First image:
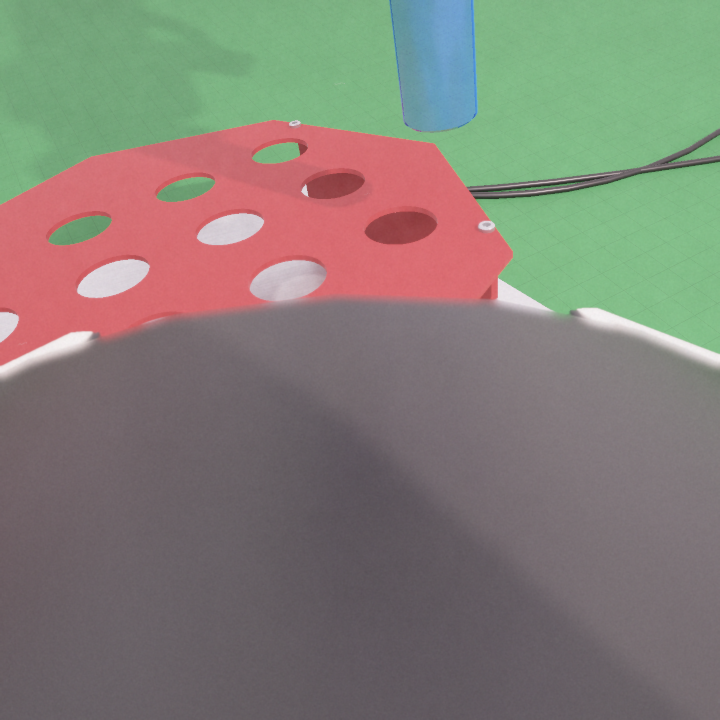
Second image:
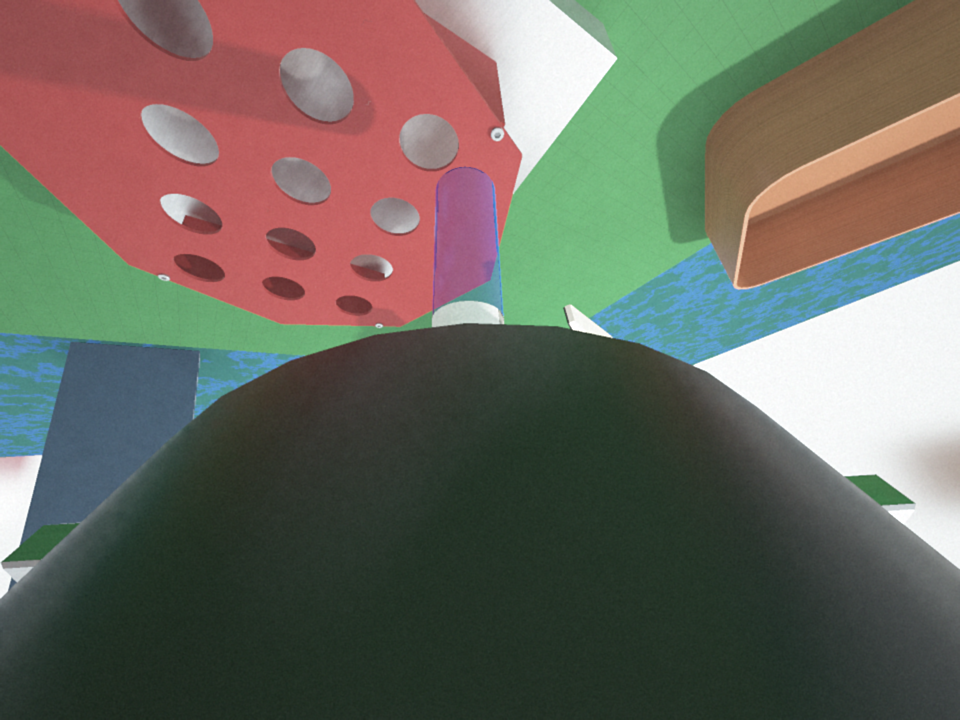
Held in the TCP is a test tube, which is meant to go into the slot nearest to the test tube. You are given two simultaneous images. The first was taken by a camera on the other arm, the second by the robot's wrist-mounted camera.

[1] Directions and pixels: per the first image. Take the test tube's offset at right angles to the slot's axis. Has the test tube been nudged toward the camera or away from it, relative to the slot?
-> Toward it
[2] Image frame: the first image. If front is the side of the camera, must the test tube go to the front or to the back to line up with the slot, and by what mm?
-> To the back, 1.2 mm.
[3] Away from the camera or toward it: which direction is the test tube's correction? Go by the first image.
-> Away from the camera.
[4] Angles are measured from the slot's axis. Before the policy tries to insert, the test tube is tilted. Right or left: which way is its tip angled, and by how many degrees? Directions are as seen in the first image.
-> Right, 2 degrees
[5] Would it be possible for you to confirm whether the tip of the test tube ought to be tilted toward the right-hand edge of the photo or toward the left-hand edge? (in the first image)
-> It ought to be tilted toward the left-hand edge.
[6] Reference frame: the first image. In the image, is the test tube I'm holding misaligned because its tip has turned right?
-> Yes
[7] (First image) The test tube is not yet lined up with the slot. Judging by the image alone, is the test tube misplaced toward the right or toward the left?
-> Toward the right
